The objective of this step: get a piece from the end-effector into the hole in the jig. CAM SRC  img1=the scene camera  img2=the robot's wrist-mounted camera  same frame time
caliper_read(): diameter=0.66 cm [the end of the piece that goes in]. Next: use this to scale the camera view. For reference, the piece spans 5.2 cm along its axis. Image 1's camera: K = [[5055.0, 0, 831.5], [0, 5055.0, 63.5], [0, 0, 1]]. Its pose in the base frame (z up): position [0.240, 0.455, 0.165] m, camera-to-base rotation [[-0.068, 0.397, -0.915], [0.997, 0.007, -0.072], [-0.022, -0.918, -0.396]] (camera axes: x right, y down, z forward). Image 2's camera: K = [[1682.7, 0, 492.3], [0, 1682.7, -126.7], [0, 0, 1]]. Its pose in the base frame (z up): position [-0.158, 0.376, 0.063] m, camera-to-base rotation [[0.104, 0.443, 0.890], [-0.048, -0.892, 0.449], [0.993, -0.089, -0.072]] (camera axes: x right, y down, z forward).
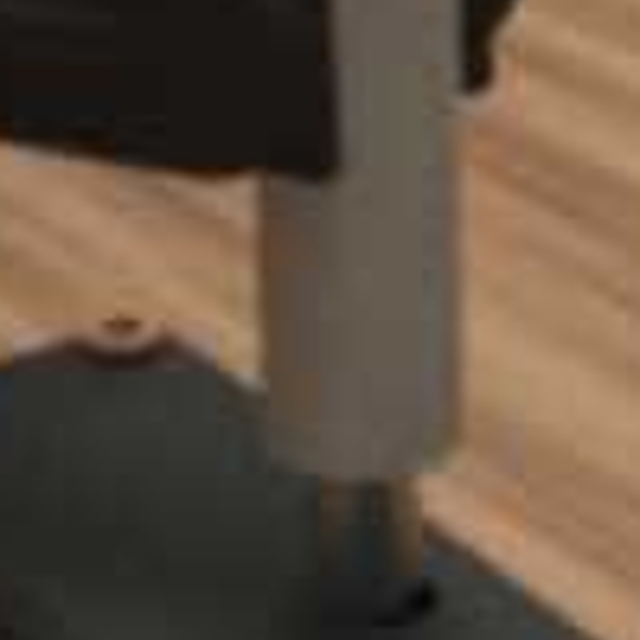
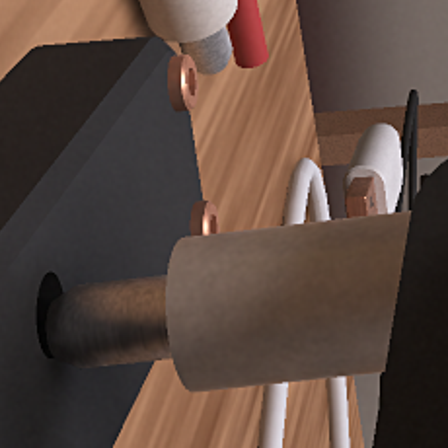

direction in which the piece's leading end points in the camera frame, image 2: [-0.99, 0.14, 0.10]
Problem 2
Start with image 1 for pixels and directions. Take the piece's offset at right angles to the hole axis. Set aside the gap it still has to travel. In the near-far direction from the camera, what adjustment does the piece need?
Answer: Move it farther from the camera.
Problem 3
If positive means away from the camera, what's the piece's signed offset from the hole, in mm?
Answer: -0.7 mm
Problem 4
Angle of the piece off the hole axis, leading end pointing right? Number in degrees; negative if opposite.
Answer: -2
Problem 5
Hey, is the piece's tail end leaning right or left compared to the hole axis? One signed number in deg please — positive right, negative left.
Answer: 2
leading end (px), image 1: (368, 602)
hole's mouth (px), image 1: (386, 599)
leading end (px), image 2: (57, 328)
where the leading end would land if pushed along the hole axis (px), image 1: (368, 606)
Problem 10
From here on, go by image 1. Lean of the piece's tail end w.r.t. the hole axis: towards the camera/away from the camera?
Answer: away
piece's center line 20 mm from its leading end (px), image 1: (360, 297)
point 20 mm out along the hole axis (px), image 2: (296, 297)
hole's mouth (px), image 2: (50, 314)
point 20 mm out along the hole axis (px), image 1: (367, 302)
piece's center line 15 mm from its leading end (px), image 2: (238, 308)
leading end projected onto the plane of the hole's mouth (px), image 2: (53, 329)
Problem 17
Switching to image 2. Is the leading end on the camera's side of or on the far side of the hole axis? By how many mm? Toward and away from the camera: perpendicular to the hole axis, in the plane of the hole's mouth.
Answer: 0.6 mm to the far side
